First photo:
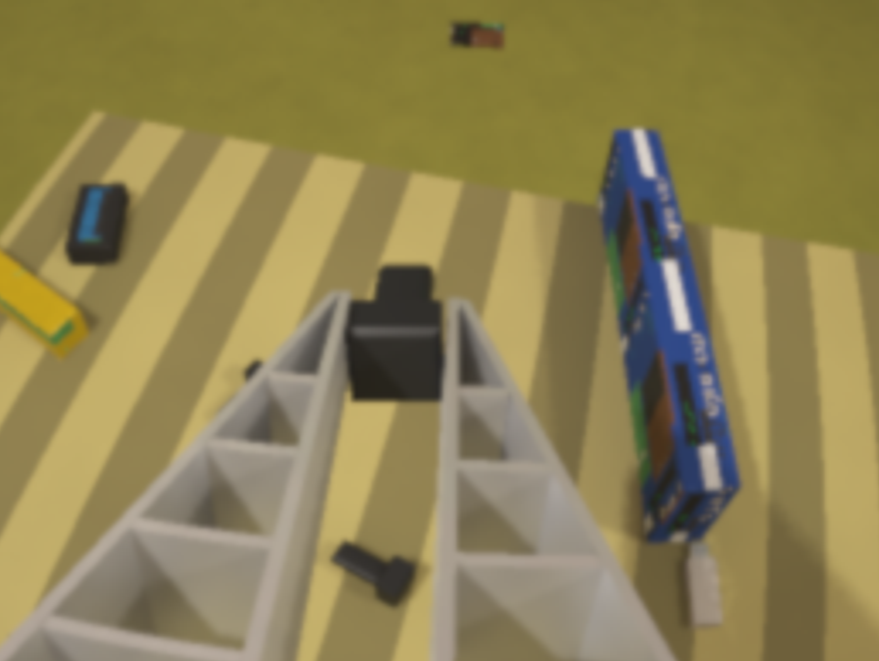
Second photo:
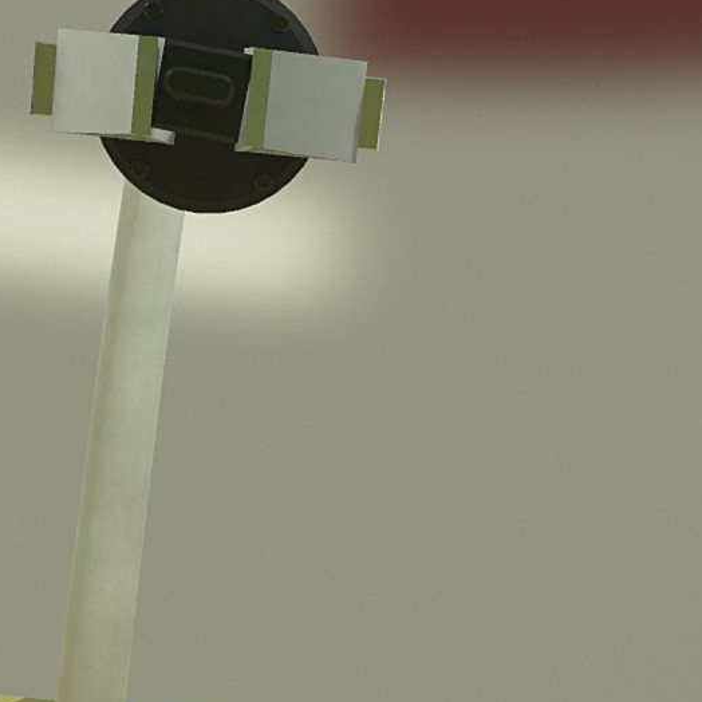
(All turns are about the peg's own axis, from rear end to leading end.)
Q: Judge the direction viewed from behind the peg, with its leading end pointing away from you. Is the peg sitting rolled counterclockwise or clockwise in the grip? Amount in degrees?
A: counterclockwise, 4.9°
